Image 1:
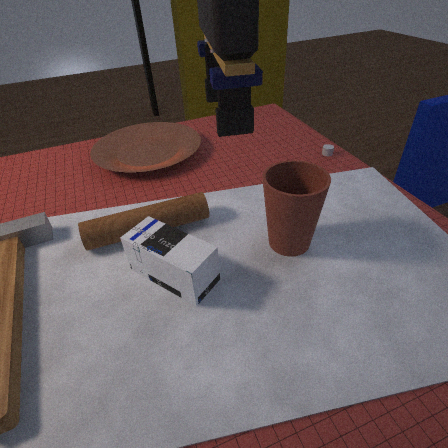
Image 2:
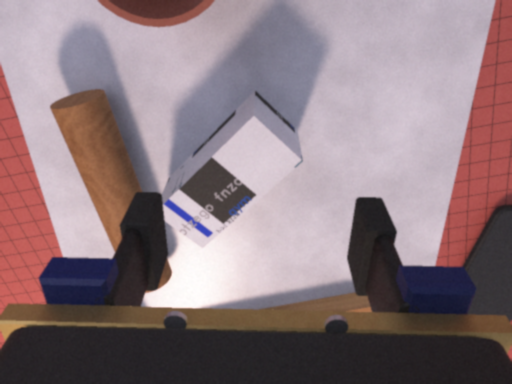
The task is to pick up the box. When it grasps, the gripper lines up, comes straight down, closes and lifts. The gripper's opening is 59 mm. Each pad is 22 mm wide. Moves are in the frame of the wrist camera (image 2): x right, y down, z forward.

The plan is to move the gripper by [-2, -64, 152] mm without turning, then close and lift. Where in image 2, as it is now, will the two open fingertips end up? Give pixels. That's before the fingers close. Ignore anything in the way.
[209, 111] and [297, 113]

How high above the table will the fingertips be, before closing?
30 mm

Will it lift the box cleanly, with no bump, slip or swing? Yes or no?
No
